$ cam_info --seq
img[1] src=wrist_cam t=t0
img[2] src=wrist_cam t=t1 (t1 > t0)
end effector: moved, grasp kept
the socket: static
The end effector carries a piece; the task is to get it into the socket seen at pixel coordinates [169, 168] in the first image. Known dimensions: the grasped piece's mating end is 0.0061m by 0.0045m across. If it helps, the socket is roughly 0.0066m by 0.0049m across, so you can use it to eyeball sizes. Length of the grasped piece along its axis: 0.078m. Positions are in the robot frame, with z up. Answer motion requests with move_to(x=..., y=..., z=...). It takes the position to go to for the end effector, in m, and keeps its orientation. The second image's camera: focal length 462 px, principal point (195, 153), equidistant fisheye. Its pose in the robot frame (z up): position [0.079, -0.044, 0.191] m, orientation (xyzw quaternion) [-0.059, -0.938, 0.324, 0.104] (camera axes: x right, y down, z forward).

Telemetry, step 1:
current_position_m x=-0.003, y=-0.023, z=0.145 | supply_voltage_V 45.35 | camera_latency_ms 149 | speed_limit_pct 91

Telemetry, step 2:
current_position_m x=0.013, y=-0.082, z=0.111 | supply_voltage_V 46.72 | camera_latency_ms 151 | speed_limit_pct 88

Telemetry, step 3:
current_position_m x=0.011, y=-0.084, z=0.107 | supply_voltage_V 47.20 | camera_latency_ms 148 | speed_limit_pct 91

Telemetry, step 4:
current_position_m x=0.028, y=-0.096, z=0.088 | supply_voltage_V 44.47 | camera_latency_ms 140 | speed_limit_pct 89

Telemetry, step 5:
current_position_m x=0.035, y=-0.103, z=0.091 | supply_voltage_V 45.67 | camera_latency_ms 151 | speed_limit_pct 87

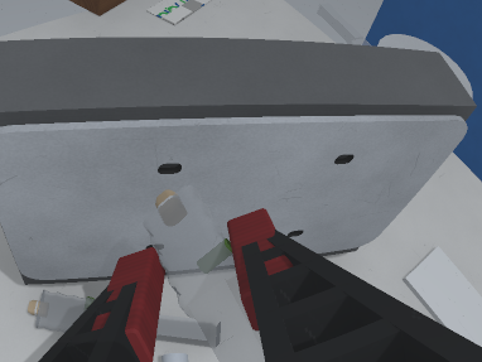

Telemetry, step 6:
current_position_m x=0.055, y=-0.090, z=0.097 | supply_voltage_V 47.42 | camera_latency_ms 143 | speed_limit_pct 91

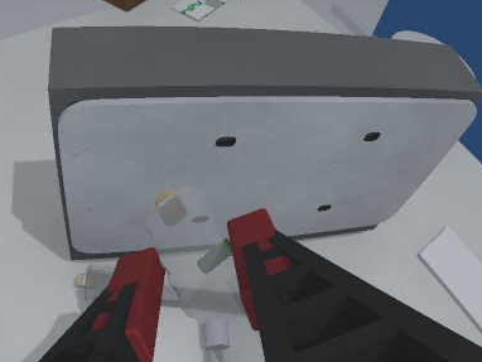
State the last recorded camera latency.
143 ms
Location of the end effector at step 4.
x=0.028, y=-0.096, z=0.088
